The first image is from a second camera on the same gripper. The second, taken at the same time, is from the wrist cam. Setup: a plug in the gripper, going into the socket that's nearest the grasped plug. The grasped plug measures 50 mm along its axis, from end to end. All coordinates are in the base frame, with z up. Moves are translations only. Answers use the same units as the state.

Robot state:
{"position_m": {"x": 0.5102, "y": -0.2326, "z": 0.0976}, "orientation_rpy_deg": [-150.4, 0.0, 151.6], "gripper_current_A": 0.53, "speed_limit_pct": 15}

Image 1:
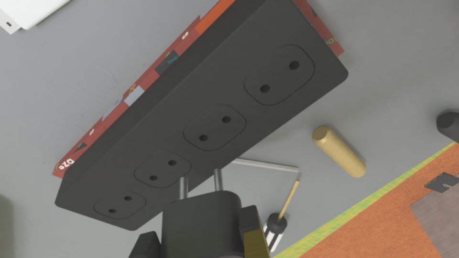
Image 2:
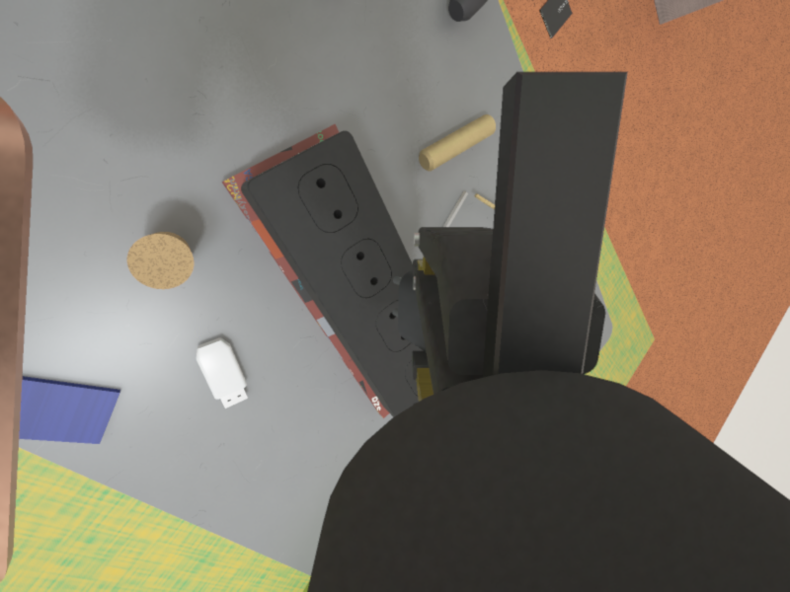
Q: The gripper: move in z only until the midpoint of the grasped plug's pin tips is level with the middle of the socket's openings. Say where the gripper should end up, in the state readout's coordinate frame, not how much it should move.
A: {"x": 0.5102, "y": -0.2326, "z": 0.0721}
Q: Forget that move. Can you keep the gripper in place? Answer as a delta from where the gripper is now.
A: {"x": 0.0000, "y": 0.0000, "z": 0.0000}
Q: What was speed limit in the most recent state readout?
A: 15%
